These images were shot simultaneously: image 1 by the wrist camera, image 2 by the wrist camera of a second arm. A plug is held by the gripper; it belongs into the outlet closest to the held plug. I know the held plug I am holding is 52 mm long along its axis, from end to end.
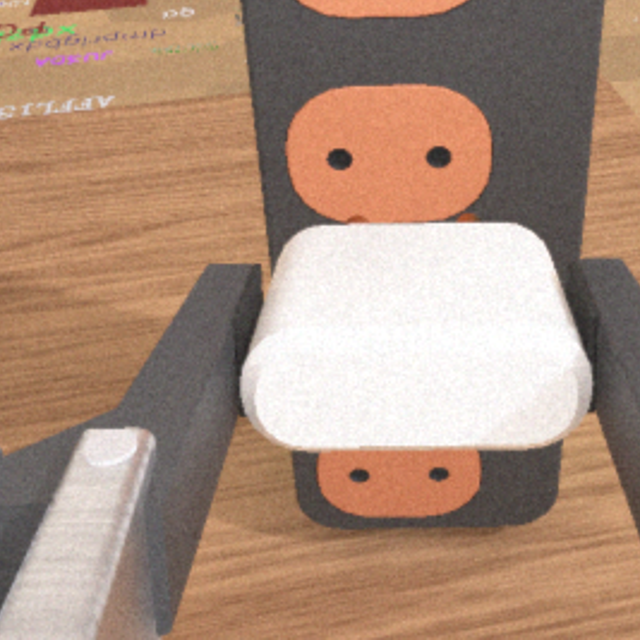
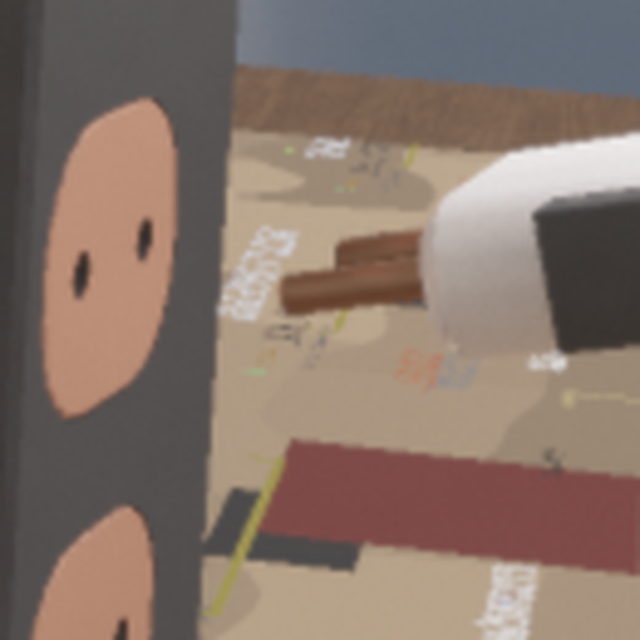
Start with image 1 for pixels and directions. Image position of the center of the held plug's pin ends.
[413, 224]
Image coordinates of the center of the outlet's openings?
[389, 158]
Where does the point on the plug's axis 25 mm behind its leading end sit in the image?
[414, 291]
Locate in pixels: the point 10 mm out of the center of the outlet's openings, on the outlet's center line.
[389, 188]
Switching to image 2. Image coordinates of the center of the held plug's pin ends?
[313, 277]
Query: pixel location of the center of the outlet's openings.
[113, 257]
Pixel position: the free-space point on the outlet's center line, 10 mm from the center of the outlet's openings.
[204, 270]
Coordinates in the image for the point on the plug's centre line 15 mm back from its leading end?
[452, 259]
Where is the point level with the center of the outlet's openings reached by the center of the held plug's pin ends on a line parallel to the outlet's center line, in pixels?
[127, 250]
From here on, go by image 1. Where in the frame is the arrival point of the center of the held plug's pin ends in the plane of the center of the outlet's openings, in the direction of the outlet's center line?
[410, 158]
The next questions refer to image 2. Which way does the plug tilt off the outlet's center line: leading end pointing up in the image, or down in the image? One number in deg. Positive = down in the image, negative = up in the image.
15
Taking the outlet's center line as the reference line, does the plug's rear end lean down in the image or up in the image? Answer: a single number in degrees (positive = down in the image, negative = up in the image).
-15
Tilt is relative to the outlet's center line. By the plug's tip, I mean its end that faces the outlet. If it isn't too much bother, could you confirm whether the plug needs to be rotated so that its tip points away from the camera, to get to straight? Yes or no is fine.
No
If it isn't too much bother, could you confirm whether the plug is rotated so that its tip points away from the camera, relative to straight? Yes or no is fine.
Yes
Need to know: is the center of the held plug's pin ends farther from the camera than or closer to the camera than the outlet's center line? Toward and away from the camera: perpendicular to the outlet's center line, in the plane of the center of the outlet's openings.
farther
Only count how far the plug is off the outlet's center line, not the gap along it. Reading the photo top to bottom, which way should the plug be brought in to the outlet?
Toward the bottom
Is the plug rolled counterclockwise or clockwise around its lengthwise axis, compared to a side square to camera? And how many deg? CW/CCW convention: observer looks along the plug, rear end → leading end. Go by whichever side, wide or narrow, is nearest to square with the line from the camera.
9° counterclockwise
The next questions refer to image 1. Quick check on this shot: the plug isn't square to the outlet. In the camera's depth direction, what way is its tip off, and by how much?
Away from the camera, 15°
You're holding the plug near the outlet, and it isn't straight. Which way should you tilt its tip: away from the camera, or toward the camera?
toward
